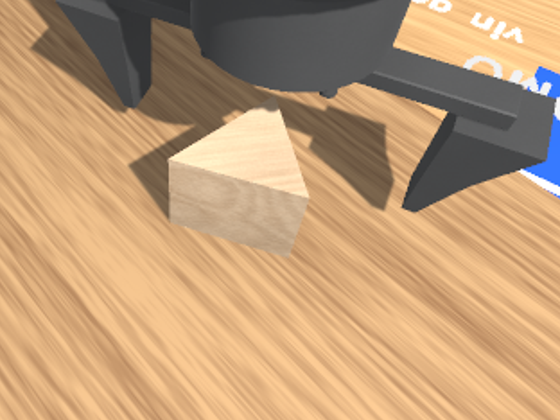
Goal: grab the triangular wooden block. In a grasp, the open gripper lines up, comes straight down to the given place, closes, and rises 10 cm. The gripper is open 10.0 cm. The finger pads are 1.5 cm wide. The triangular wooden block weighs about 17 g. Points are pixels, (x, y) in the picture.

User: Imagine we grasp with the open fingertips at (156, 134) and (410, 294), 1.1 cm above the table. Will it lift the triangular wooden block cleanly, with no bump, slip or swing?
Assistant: Yes
